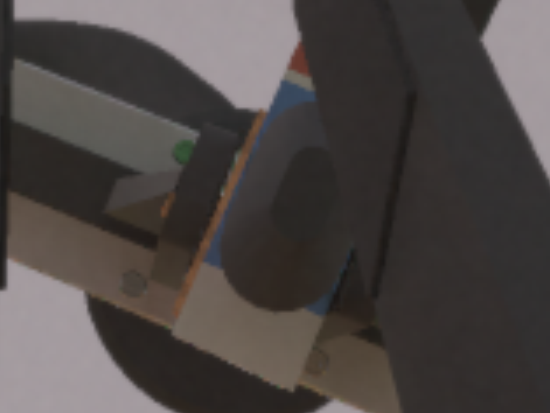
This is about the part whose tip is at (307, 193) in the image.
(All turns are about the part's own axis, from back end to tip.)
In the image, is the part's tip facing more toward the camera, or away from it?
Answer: toward
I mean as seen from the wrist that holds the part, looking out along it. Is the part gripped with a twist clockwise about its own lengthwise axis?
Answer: no
